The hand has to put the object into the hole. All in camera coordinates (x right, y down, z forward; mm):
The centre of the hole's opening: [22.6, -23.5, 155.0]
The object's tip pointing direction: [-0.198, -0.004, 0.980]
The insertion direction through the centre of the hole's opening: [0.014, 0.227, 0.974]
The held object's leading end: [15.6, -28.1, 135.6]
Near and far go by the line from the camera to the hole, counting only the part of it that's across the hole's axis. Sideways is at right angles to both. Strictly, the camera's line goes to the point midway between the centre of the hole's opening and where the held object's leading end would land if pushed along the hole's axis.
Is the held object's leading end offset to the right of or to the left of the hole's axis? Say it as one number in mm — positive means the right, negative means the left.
-6.5
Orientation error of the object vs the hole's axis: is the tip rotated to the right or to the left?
Left
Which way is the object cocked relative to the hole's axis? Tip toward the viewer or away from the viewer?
Away
